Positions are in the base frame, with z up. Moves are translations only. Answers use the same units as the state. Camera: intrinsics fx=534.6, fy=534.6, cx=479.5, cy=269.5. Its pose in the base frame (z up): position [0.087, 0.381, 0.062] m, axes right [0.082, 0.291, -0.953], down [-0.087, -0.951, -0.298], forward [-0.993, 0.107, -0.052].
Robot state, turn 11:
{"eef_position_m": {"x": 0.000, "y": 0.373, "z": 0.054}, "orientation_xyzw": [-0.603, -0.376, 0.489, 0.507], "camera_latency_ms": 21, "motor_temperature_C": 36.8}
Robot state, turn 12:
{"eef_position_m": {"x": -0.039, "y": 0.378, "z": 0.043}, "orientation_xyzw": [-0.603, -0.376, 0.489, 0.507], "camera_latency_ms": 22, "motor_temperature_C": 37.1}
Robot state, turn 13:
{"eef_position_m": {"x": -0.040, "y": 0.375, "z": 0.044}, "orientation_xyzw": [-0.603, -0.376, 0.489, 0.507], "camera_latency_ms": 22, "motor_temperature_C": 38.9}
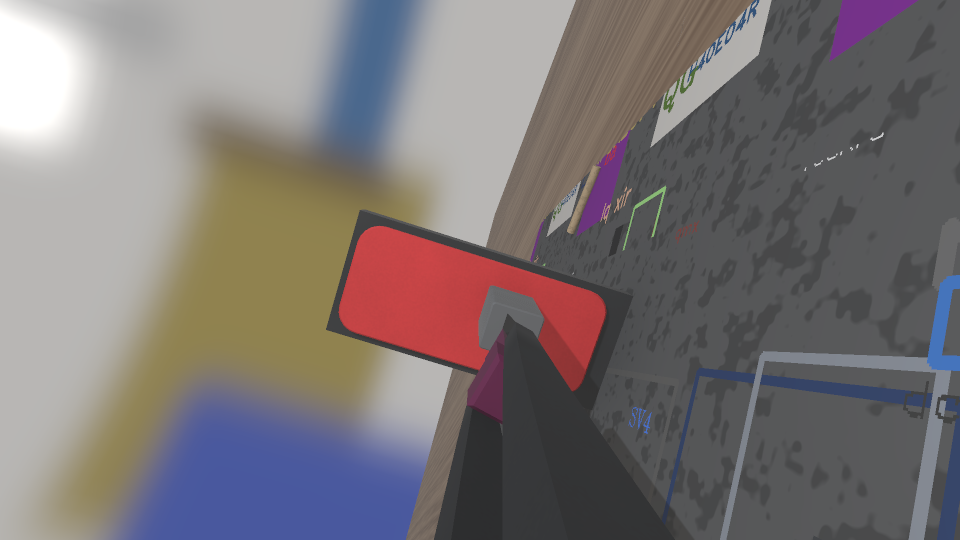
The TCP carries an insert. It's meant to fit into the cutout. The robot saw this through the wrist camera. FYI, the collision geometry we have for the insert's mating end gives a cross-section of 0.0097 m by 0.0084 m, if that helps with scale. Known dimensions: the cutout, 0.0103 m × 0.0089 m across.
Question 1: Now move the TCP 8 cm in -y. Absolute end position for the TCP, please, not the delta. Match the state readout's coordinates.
{"x": -0.040, "y": 0.295, "z": 0.044}
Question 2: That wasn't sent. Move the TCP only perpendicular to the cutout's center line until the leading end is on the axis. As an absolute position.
{"x": -0.039, "y": 0.377, "z": 0.041}
